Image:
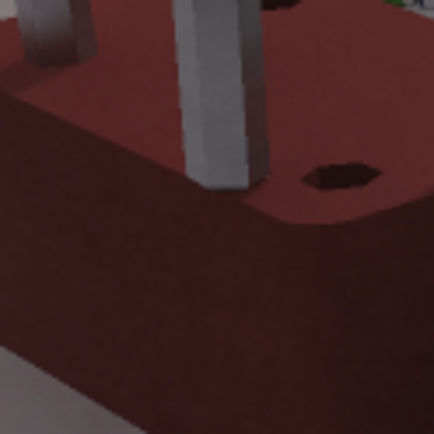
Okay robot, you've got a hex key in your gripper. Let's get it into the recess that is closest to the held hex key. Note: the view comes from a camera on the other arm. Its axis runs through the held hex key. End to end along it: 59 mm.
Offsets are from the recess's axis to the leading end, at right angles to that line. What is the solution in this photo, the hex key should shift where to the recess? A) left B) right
B

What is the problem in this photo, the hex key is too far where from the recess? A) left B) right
A

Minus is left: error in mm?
-11.3 mm

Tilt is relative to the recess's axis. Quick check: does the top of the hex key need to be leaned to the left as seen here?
Yes.

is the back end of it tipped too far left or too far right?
right
